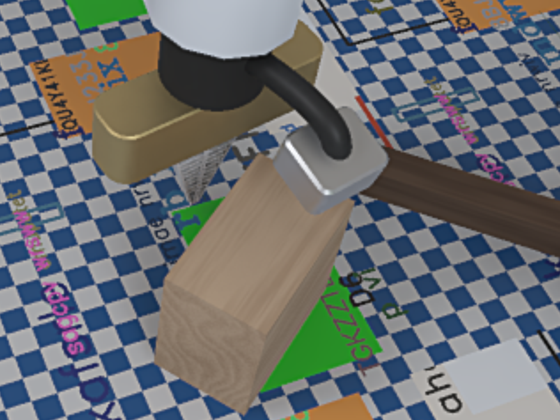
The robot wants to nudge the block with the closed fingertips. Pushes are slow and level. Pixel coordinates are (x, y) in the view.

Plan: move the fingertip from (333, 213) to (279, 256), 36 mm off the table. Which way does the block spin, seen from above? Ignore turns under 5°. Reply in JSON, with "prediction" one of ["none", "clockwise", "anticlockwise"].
{"prediction": "none"}
